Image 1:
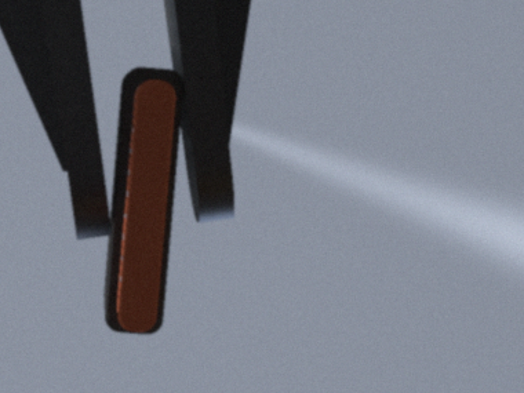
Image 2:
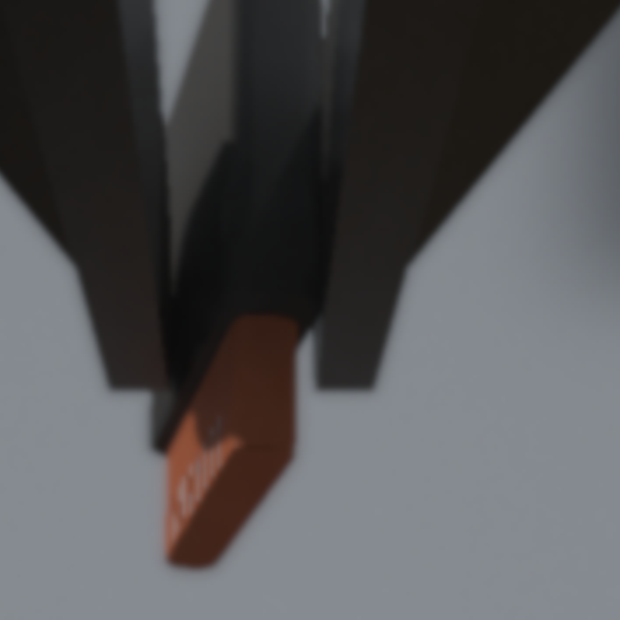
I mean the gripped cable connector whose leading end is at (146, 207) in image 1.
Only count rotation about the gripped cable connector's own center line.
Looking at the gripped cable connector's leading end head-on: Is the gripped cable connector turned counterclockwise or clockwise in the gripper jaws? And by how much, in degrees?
clockwise, 12°

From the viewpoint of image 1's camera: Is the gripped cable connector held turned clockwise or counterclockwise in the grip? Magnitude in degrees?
clockwise, 12°

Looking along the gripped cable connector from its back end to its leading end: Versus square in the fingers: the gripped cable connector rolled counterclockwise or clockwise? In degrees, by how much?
counterclockwise, 12°
